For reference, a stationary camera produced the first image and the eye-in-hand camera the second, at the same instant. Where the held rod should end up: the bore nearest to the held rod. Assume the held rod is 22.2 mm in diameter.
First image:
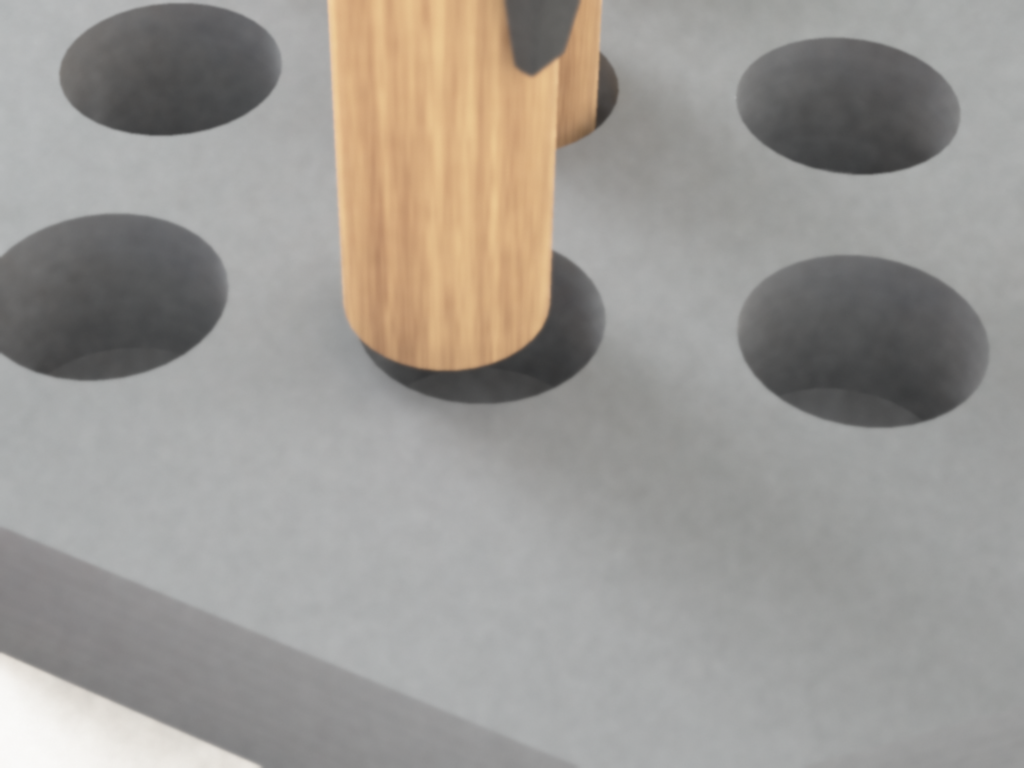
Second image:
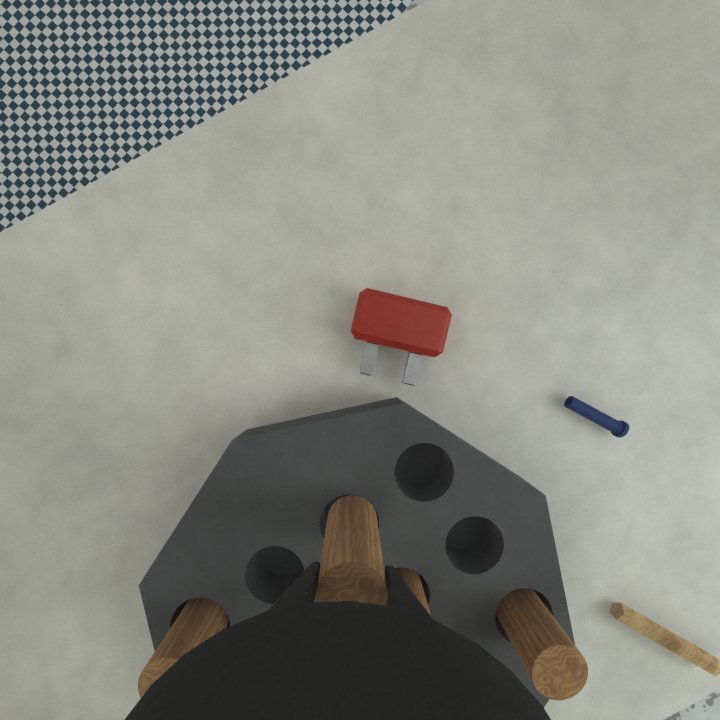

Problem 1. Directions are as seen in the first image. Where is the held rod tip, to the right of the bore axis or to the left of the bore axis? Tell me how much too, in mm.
Left, 3.7 mm
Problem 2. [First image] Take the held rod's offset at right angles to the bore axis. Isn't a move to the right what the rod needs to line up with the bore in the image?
Yes
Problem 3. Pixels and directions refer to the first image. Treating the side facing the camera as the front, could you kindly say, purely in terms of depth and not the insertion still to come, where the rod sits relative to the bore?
In front of it
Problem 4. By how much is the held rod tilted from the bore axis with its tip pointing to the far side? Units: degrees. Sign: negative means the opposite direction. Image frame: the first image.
0
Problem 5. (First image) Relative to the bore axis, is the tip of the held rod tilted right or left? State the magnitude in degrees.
0°
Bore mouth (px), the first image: (480, 315)
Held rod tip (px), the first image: (446, 298)
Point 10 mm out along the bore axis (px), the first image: (481, 247)
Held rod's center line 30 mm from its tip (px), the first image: (445, 73)
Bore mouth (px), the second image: (349, 523)
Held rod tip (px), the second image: (352, 519)
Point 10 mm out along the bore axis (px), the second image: (349, 534)
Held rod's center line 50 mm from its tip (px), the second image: (351, 594)
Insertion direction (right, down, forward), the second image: [-0.02, -0.03, 1.00]
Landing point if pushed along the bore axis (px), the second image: (352, 514)
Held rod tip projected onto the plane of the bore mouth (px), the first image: (447, 331)
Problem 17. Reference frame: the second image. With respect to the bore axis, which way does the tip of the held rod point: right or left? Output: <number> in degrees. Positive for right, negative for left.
0
